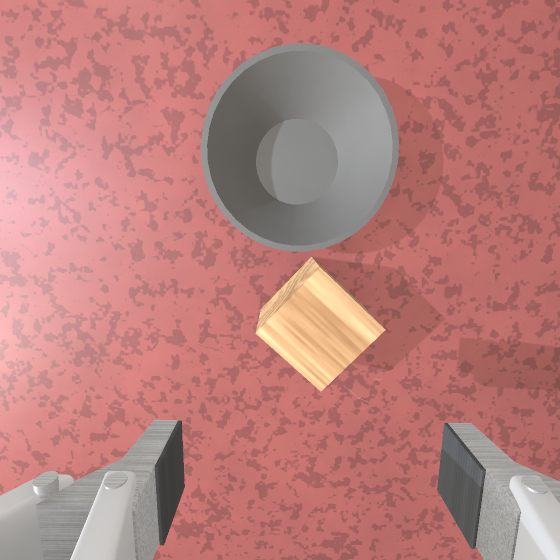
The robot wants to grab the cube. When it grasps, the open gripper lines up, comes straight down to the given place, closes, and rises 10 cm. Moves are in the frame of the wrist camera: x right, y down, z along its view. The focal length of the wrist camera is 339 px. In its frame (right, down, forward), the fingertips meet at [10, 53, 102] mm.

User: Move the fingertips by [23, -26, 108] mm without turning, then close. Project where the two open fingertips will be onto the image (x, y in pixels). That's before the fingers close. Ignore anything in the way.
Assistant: [271, 321] and [395, 323]

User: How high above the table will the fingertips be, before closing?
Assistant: 34 mm

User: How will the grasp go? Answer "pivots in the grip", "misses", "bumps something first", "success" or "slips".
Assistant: bumps something first

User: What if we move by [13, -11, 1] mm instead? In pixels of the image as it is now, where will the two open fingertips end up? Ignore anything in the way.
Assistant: [227, 417] and [481, 419]

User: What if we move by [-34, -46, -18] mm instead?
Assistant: [25, 307] and [338, 310]

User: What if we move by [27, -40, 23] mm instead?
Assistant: [274, 314] and [483, 316]

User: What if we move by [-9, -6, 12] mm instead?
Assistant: [167, 419] and [398, 422]

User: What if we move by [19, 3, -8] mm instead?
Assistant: [243, 481] and [522, 484]

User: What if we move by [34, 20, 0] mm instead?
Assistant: [295, 519] and [551, 521]
